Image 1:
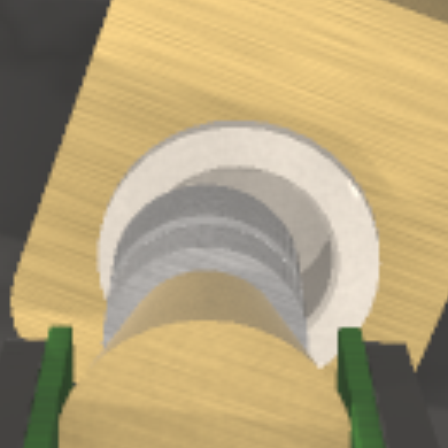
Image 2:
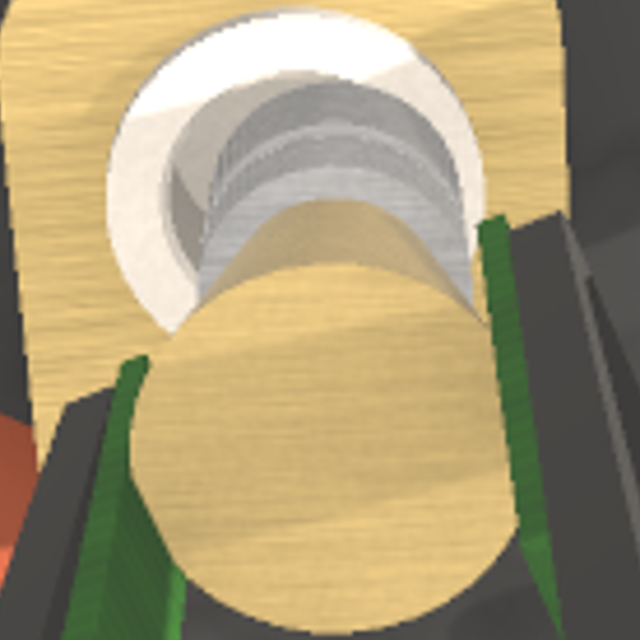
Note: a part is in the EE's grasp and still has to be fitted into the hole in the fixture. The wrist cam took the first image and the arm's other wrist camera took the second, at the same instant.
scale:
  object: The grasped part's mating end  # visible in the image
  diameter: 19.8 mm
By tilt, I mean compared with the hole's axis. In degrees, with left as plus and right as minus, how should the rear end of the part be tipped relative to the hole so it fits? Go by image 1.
+4°
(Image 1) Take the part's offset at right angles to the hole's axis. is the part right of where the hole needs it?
no
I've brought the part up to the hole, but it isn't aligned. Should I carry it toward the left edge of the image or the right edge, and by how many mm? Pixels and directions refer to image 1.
The right edge, 3 mm
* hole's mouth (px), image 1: (238, 262)
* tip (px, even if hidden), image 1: (206, 269)
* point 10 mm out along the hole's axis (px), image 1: (233, 297)
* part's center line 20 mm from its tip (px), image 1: (205, 346)
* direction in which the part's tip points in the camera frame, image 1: [0.00, -0.30, 0.95]
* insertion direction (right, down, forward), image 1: [0.07, -0.30, 0.95]
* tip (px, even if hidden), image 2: (336, 197)
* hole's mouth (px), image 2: (295, 200)
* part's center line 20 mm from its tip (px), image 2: (334, 301)
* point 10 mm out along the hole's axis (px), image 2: (300, 246)
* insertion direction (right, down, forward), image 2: [-0.06, -0.27, 0.96]
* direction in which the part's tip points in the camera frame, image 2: [0.00, -0.30, 0.95]
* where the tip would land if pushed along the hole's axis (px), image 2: (334, 185)
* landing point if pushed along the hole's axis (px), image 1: (207, 260)
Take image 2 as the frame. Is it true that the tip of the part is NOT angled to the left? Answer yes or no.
yes
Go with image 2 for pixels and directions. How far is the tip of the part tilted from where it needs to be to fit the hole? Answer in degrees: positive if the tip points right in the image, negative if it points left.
+3°
